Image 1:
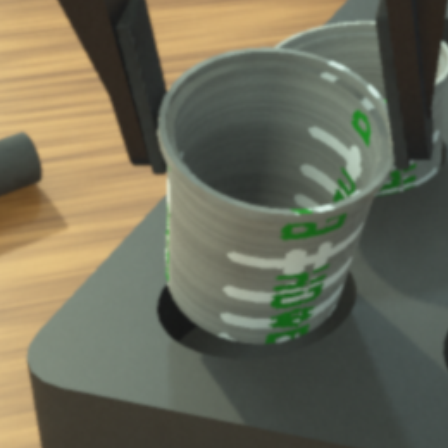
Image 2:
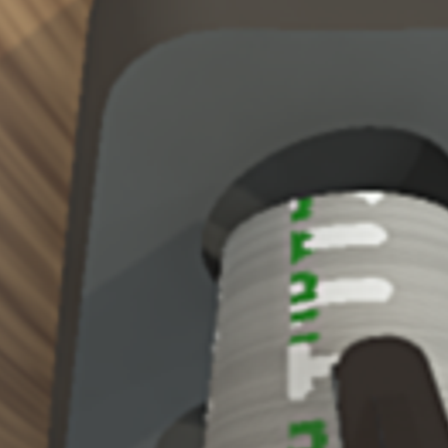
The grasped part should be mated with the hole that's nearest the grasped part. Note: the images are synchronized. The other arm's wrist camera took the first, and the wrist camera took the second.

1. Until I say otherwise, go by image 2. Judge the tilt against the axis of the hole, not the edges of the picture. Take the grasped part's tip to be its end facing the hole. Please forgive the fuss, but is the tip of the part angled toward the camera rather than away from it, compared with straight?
Yes

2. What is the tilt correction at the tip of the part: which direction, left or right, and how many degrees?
Left, 16°

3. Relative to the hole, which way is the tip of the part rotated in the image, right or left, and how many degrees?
Right, 16 degrees

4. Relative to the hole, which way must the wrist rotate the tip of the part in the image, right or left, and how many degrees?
Left, 16 degrees
